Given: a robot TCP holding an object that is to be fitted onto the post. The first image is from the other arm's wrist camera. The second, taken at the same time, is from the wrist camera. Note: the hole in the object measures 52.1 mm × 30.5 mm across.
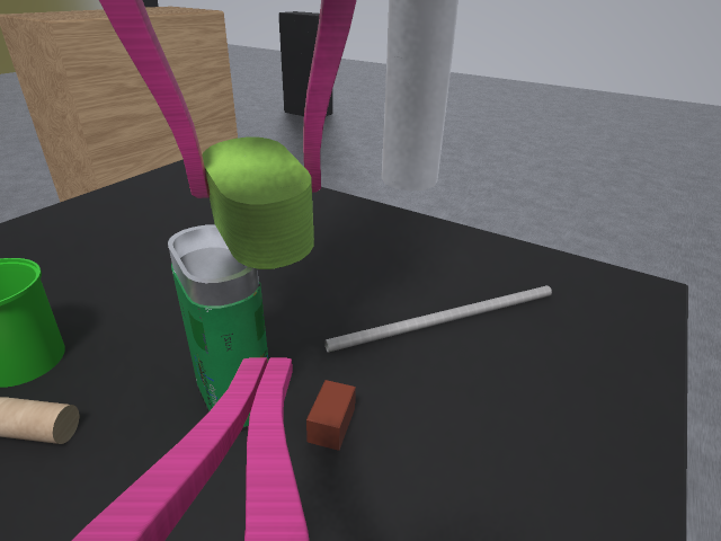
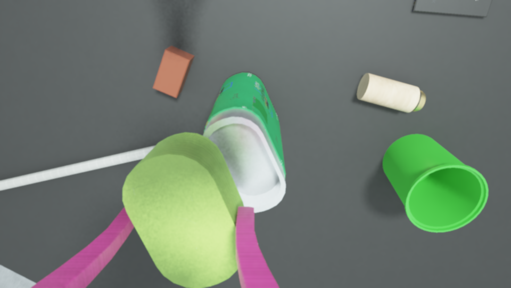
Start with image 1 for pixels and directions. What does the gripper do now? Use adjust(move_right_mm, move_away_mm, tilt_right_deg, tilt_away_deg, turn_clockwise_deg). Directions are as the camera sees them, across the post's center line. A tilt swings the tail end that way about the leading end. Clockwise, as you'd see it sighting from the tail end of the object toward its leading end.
adjust(-22.6, -7.5, 2, 8, -3)
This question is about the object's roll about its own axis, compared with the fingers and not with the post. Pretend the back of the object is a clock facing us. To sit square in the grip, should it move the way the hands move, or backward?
It should move the way the hands move, 21°.
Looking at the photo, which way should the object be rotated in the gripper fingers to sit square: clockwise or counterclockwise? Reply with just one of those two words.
clockwise
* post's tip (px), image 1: (211, 251)
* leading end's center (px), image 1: (262, 229)
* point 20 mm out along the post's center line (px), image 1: (203, 207)
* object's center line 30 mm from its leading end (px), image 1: (254, 167)
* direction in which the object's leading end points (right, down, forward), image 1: [-0.03, 0.76, 0.65]
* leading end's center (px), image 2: (197, 191)
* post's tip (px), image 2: (244, 167)
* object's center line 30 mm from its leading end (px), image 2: (184, 224)
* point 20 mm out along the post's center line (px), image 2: (241, 191)
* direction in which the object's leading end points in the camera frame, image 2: [0.00, -0.29, 0.96]
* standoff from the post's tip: 4 mm
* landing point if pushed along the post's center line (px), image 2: (199, 186)
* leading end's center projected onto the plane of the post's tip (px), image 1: (263, 237)
